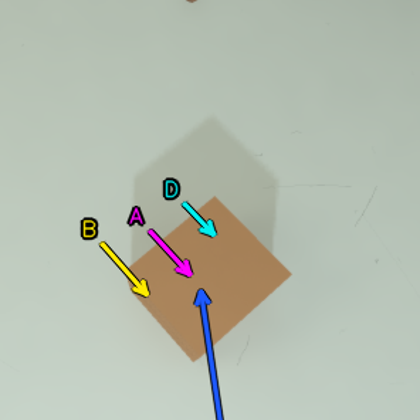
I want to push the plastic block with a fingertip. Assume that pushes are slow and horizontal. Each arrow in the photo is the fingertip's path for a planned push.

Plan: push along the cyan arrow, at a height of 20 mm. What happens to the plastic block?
It slides, and turns clockwise by about 20° (seen from above).
